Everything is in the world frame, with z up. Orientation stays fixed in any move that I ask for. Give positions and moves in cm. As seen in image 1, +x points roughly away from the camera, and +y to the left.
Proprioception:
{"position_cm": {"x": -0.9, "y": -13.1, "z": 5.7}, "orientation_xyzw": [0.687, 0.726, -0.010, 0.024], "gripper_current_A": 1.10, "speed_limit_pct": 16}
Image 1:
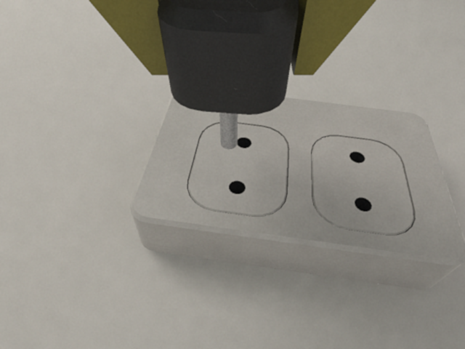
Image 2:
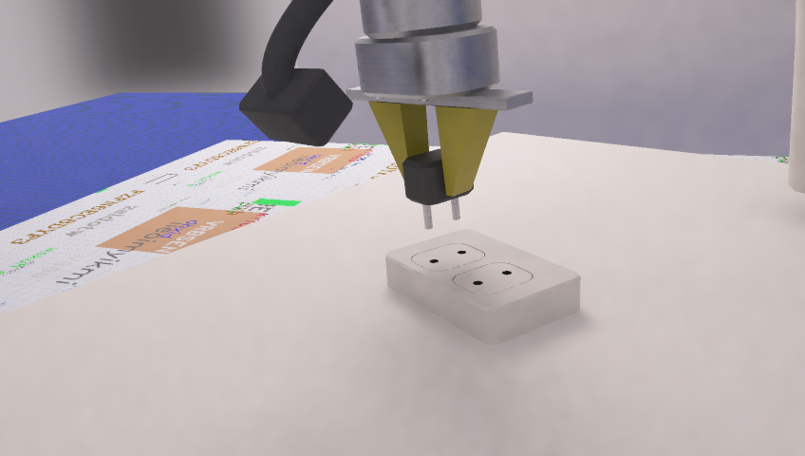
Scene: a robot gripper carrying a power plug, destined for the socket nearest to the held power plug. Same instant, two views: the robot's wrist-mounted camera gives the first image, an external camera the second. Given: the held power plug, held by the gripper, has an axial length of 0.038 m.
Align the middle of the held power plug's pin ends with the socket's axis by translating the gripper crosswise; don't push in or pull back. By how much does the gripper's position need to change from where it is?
{"x": 0.0, "y": -0.4, "z": 0.0}
